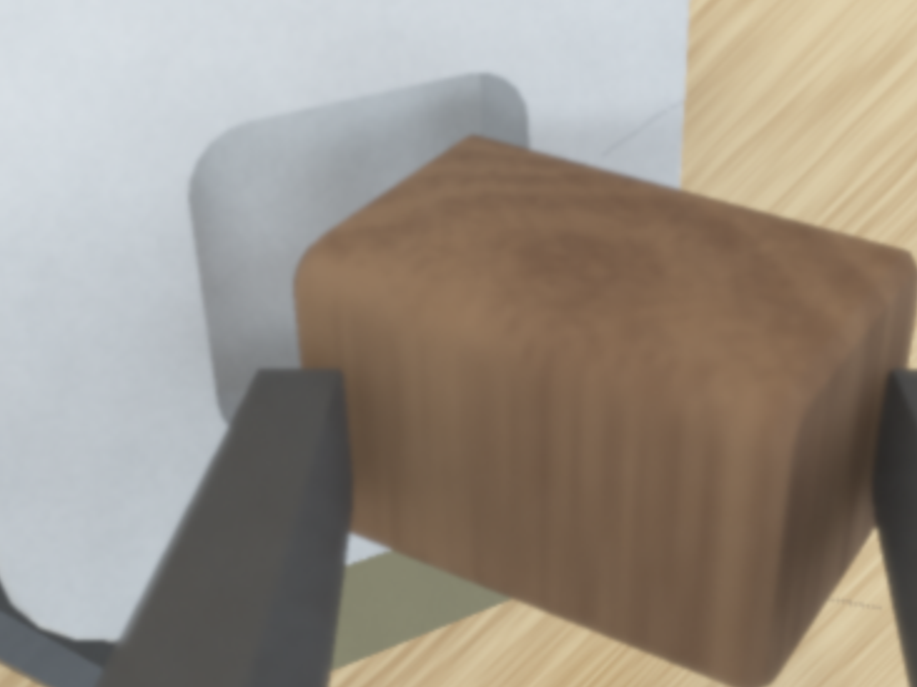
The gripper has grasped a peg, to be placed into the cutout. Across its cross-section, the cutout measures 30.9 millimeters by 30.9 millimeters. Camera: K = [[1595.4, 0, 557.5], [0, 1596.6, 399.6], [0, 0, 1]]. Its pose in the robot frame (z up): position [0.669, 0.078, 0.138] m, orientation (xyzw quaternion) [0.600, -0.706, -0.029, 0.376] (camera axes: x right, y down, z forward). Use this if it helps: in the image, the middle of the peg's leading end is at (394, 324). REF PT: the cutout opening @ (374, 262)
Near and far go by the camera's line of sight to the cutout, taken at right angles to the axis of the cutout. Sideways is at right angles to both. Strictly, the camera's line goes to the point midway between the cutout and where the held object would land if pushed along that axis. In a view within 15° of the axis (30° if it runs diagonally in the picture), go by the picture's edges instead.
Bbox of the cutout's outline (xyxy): [178, 60, 531, 457]
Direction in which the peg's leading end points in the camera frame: [-0.86, -0.29, 0.41]
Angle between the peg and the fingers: 60°
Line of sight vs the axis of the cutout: 36°
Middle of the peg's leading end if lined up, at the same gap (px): (409, 298)
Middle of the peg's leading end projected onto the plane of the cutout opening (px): (360, 287)
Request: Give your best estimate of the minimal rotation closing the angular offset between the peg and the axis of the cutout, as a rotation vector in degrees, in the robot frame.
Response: [-30, 1, 0]
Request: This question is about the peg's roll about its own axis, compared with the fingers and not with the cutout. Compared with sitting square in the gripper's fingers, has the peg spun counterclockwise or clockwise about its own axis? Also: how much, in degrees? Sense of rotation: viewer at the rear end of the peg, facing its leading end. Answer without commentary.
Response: 1° clockwise
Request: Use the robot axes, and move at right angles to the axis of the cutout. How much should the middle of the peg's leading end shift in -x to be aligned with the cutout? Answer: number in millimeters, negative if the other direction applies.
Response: -2.1
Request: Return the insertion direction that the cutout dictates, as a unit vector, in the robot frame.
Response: [0.00, 0.00, -1.00]
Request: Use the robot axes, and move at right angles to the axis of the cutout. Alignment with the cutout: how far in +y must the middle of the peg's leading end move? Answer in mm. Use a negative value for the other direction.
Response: -1.5
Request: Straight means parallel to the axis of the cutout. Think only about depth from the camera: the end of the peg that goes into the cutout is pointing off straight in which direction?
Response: Toward the camera
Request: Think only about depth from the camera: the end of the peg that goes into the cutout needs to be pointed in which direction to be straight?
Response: Away from the camera
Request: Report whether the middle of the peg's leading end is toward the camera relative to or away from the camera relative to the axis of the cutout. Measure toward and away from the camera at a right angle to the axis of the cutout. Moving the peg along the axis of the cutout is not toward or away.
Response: Away
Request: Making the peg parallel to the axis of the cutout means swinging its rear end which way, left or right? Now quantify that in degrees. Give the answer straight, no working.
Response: 25° left
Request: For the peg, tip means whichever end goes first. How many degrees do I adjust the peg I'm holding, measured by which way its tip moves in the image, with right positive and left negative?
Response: 25°
